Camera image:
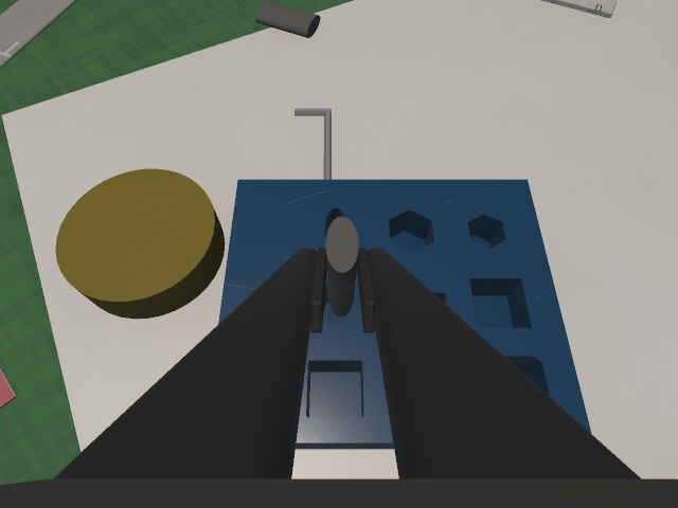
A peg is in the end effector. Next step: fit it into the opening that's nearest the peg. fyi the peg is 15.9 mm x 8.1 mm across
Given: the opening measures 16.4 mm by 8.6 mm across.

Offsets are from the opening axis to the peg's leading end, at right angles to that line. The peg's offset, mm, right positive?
2 mm
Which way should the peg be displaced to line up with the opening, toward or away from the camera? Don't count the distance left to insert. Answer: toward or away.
toward
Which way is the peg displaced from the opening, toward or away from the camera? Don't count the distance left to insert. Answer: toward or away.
away
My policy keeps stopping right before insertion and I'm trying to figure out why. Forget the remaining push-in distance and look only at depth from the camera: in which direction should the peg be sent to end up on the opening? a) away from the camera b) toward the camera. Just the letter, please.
b
